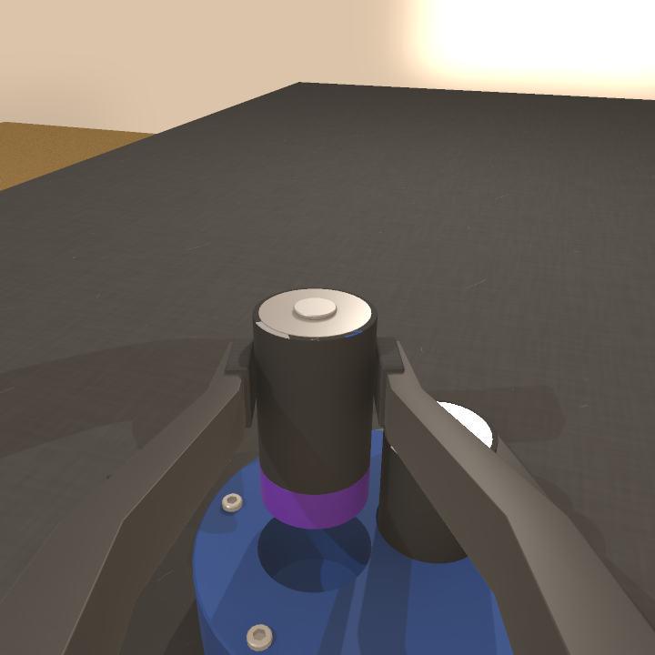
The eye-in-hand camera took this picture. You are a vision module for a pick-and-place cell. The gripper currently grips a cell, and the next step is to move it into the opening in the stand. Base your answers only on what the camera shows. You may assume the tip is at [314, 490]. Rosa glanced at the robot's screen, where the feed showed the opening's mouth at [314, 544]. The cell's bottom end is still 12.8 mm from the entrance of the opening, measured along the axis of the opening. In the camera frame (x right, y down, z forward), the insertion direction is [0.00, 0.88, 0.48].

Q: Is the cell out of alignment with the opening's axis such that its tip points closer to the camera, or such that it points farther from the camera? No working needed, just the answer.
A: closer
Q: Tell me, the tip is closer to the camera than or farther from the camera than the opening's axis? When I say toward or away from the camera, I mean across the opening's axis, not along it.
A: farther
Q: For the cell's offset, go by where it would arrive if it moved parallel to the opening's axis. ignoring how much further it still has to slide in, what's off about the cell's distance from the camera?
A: it's too far
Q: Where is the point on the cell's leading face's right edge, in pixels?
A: [368, 490]
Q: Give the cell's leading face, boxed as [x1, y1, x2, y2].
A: [261, 457, 368, 529]
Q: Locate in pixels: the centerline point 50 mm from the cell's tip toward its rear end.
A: [315, 347]
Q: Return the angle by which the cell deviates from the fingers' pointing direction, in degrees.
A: 86 degrees
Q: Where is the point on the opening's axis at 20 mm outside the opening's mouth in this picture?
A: [314, 495]
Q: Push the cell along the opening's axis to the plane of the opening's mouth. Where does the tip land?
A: [315, 521]
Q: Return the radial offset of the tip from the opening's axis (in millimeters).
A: 9.4 mm
